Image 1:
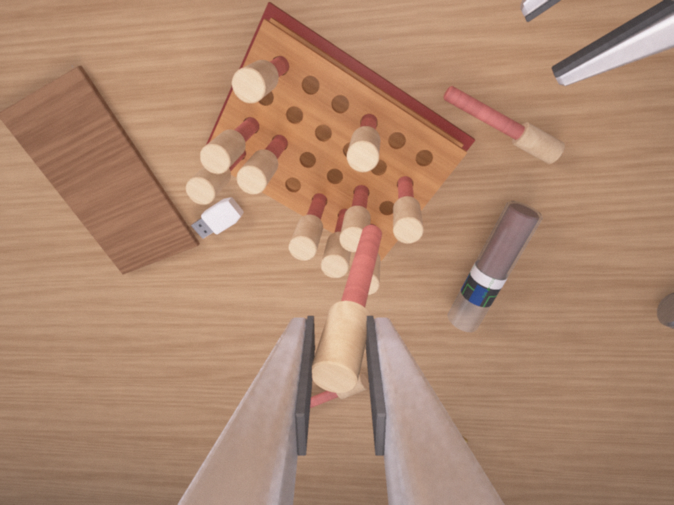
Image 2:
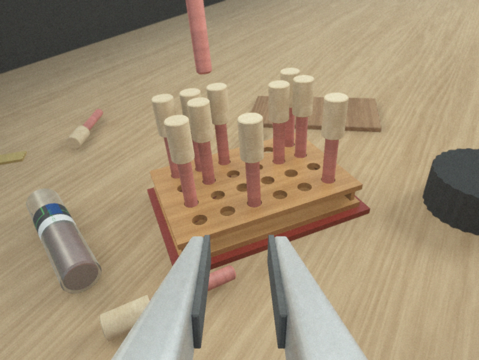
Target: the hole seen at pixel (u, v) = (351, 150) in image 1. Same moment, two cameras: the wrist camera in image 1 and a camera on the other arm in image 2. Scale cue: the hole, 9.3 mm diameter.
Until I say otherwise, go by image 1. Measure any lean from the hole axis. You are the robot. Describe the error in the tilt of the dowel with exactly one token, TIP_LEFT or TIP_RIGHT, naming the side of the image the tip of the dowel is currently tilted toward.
TIP_RIGHT
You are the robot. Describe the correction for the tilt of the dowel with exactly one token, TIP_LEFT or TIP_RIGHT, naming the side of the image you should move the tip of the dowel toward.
TIP_LEFT
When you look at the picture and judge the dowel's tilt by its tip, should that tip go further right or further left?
The tip should go further left.
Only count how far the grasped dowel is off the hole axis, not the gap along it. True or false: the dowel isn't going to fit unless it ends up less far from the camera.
True
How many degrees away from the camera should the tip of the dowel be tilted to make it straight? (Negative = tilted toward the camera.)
8°
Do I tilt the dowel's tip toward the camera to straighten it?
No.
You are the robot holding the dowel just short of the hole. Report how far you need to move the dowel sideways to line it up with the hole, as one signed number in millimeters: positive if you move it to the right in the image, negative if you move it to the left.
-16 mm
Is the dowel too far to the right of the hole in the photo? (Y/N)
Y
